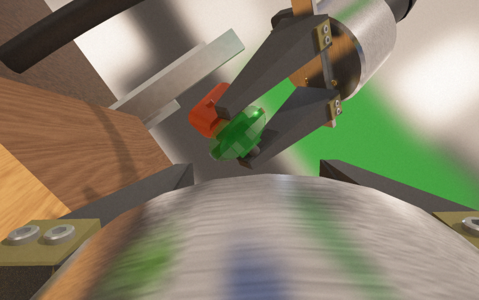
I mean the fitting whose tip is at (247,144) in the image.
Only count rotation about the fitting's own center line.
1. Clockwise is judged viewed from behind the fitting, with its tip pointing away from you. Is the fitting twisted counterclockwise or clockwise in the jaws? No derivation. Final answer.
Clockwise
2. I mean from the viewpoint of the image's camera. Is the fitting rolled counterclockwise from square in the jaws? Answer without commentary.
Yes
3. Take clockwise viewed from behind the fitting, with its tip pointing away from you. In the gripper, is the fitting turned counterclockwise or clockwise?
Clockwise
